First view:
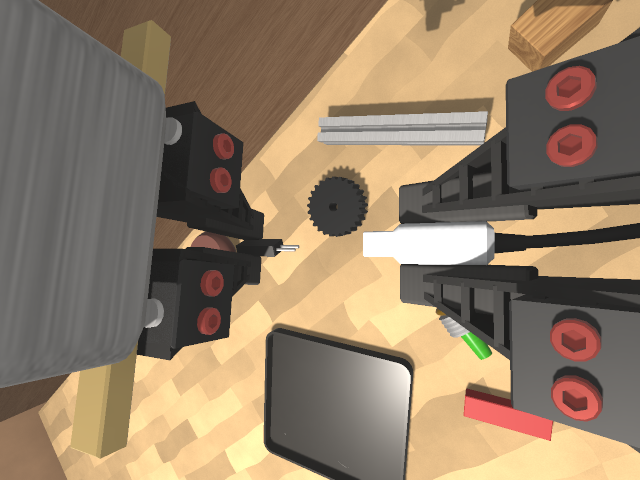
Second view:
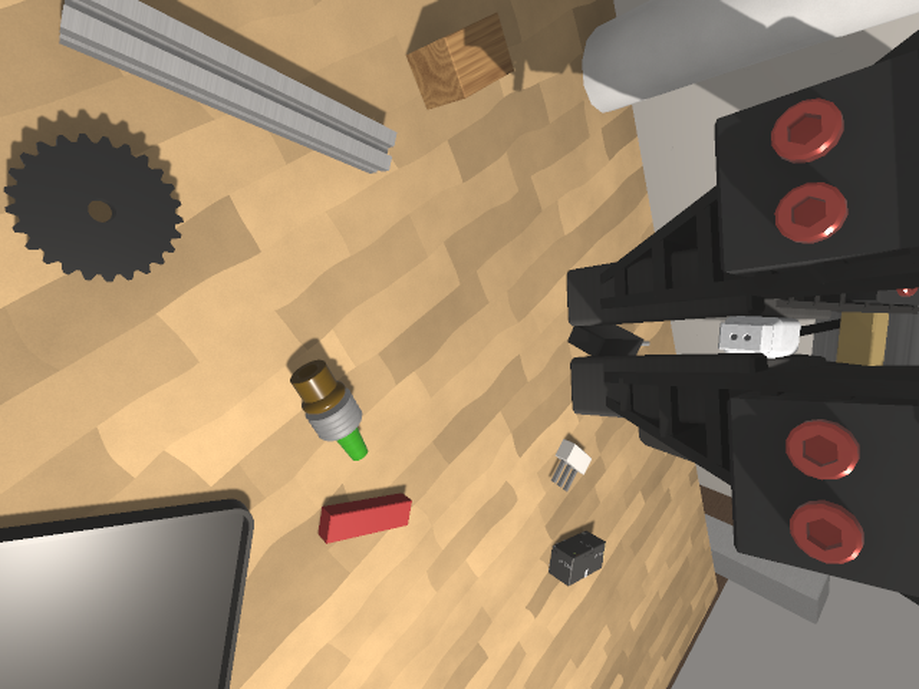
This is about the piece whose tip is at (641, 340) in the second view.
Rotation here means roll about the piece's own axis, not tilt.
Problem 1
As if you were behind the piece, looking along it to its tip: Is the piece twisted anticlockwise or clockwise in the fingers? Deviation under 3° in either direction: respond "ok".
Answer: Clockwise
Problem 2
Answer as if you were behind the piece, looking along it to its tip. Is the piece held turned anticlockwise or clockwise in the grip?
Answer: Clockwise
